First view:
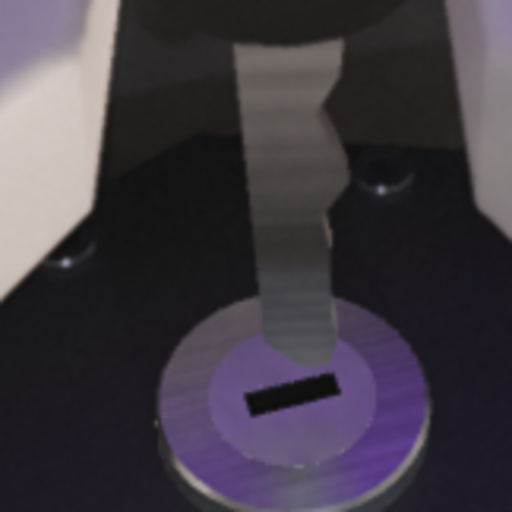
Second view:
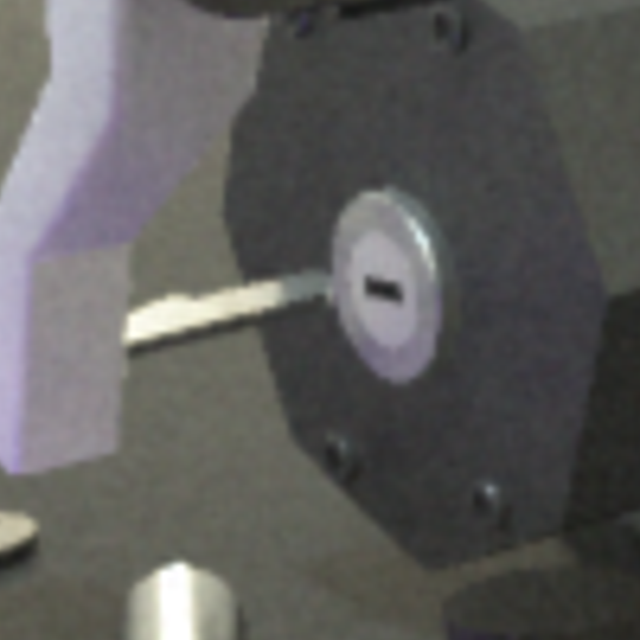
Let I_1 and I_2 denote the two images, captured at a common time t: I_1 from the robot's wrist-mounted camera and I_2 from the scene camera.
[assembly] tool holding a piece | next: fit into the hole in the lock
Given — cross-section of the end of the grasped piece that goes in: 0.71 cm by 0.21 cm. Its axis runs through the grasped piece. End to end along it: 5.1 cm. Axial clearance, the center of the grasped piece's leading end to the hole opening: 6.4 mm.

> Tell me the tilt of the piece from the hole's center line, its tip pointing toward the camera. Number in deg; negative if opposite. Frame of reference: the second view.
-3
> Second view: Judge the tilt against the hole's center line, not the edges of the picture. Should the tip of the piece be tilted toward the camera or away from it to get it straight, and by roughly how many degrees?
Toward the camera, 3°
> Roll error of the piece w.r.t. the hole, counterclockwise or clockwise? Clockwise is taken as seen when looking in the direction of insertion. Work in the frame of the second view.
clockwise
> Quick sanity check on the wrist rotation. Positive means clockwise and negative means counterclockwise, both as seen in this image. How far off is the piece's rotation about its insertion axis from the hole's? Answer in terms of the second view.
16°
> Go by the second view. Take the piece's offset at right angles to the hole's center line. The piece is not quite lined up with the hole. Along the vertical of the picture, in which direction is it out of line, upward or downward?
Upward
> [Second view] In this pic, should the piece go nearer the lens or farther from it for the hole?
Nearer
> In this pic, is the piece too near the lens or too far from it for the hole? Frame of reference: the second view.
Too far
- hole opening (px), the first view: (292, 394)
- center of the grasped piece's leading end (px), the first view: (314, 354)
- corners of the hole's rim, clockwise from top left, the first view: (242, 393), (333, 371), (342, 394), (250, 418)
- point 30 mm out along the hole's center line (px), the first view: (286, 106)
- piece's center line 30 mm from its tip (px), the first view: (291, 53)
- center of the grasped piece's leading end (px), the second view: (327, 283)
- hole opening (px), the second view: (383, 289)
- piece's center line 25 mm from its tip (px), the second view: (136, 330)
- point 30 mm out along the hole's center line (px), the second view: (149, 345)
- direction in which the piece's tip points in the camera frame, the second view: [0.79, -0.21, 0.57]
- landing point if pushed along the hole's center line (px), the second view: (375, 272)
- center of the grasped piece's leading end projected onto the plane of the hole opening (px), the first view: (314, 408)
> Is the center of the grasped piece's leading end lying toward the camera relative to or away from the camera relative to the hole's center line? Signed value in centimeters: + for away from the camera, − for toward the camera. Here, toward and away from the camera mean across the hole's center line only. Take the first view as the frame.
-0.14
